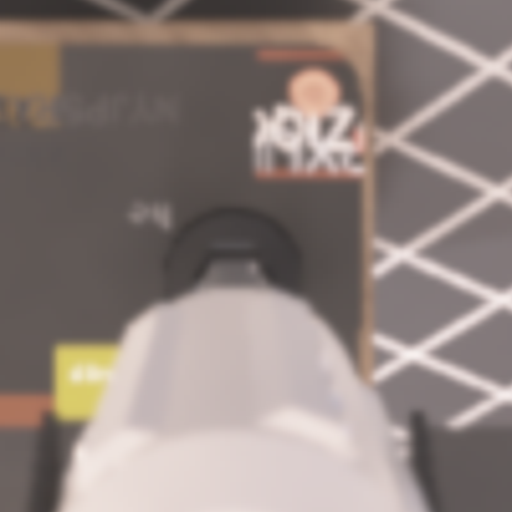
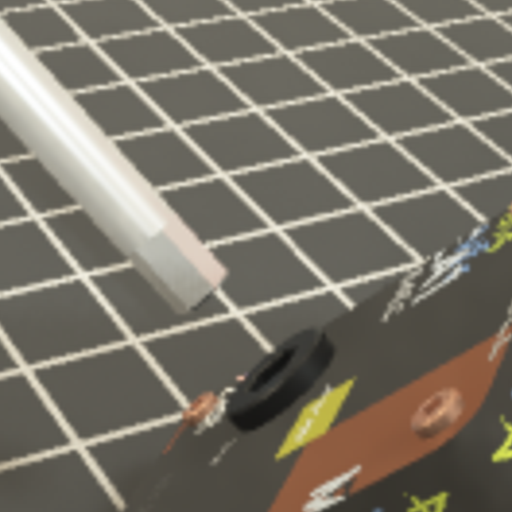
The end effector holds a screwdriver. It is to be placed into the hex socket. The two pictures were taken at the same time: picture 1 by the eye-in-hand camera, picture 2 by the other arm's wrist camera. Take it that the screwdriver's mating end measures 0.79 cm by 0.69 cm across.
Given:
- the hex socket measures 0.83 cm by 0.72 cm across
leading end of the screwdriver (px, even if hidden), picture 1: [233, 292]
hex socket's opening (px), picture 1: [233, 279]
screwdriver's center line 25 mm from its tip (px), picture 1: [233, 321]
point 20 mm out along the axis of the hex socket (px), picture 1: [233, 299]
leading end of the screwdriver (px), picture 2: [204, 295]
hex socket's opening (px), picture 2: [270, 369]
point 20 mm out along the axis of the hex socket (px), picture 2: [161, 248]
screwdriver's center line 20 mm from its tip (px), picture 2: [93, 171]
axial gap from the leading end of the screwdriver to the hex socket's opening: 12 mm
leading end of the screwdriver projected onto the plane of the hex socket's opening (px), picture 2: [271, 369]
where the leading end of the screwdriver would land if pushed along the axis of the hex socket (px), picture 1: [233, 280]

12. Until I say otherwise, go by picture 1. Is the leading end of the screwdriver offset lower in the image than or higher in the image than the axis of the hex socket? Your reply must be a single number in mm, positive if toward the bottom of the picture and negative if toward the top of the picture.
0

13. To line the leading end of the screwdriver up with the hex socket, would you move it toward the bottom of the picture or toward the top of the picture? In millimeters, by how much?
0 mm
